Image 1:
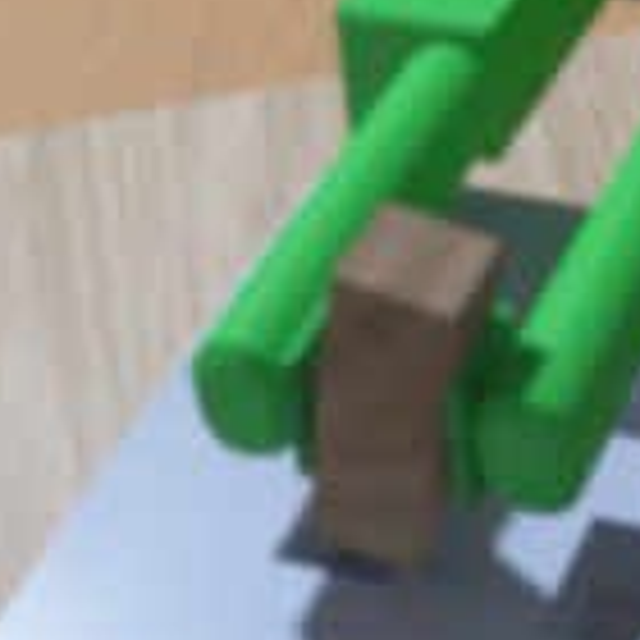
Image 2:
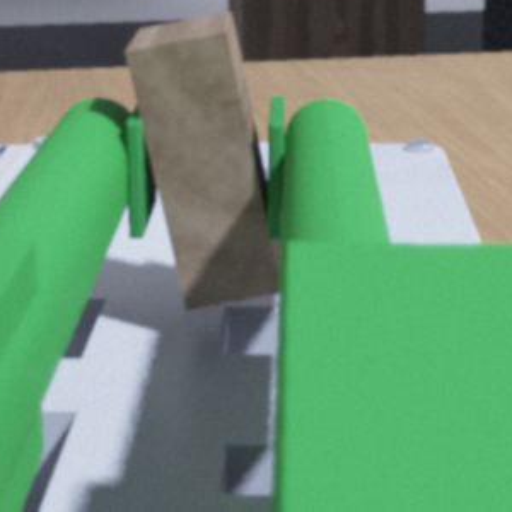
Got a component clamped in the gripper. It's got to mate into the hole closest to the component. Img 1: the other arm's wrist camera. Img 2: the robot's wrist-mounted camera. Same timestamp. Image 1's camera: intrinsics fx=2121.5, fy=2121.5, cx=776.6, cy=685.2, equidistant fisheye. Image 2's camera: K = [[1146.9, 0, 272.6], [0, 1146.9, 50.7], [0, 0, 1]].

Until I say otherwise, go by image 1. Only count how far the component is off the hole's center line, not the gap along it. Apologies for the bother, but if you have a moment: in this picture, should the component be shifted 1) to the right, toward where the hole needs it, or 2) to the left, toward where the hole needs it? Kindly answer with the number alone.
2

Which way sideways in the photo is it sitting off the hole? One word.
right

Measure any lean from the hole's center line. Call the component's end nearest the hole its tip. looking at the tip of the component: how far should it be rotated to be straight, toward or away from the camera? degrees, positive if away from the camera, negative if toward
-5°

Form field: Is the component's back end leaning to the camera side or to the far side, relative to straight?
The back end leans 5° to the camera side.

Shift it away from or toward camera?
Away

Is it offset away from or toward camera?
Toward

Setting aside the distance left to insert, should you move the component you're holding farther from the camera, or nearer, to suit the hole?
Farther

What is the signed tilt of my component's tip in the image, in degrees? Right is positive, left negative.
-11°

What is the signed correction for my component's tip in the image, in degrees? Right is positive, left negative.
11°

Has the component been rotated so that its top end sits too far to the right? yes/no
yes
